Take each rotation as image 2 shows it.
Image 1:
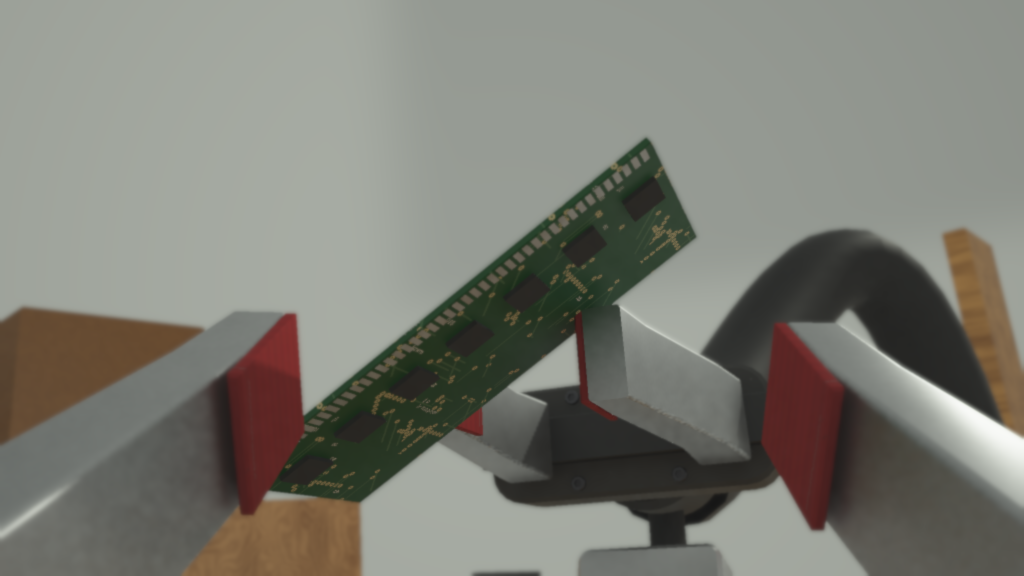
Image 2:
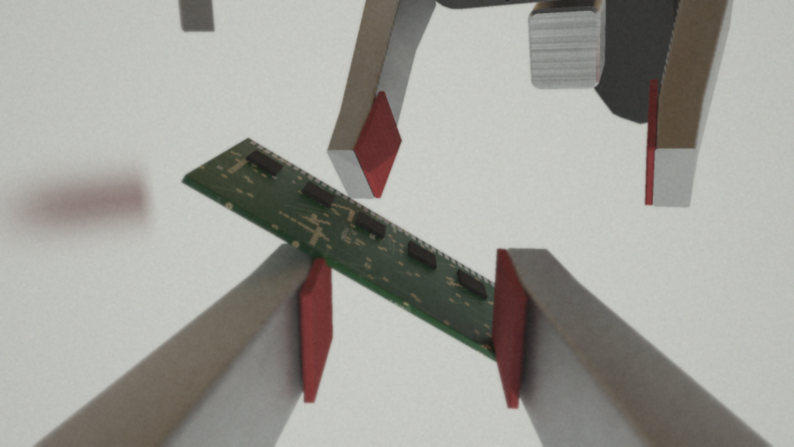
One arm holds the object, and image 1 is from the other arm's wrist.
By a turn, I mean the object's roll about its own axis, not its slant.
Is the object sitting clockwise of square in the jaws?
yes
